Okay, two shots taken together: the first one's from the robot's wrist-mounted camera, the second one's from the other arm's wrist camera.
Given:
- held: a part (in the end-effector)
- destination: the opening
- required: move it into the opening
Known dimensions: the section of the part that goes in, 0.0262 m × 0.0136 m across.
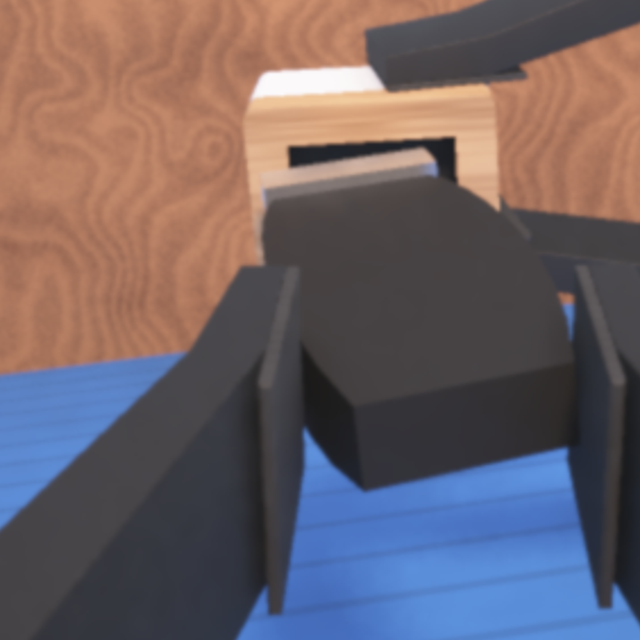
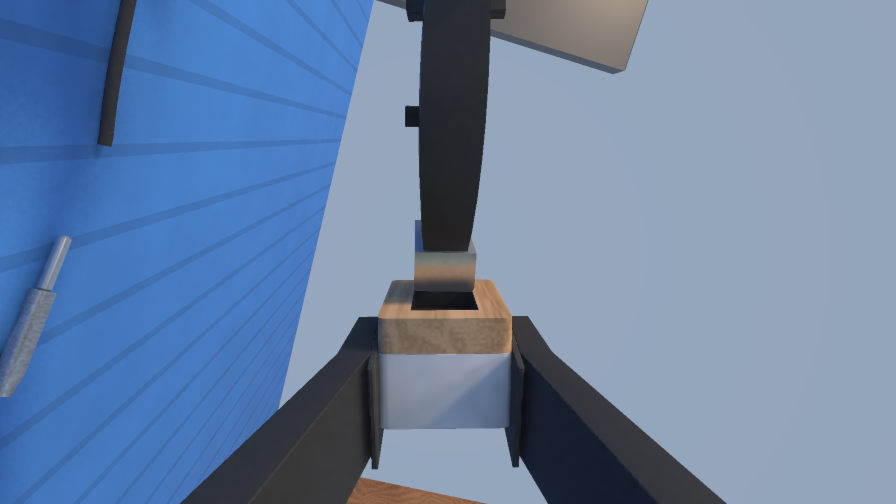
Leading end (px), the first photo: (346, 199)
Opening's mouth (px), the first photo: (374, 184)
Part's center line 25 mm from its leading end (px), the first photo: (374, 251)
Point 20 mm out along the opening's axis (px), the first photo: (373, 228)
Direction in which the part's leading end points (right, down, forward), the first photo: [-0.25, -0.21, 0.94]
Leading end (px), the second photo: (441, 271)
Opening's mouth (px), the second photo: (443, 296)
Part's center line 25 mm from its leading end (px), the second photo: (445, 172)
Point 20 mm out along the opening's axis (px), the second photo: (443, 213)
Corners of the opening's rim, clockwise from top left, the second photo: (415, 284), (470, 284), (478, 310), (410, 310)
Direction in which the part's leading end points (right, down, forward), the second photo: [-0.05, 0.94, 0.33]
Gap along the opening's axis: 5.2 mm
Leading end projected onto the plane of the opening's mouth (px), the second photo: (441, 292)
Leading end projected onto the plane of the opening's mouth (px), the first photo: (347, 188)

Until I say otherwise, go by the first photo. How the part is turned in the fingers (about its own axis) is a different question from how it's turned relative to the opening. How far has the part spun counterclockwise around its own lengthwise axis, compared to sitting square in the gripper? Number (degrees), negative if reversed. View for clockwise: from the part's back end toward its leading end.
6

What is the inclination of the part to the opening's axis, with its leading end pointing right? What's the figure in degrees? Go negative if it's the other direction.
-11

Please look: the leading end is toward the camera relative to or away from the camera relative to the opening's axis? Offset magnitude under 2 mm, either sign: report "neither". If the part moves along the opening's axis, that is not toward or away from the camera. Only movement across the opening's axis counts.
neither

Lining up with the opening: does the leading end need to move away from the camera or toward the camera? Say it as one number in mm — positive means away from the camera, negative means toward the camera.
-1.1

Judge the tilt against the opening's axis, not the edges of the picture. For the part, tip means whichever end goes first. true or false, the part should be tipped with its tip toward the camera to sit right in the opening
true

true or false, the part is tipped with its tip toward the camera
false

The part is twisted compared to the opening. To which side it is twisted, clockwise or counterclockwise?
Counterclockwise

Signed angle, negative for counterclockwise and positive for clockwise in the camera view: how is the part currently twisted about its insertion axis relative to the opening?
-2°

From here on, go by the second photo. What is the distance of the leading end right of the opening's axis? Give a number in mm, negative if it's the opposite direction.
-0.6
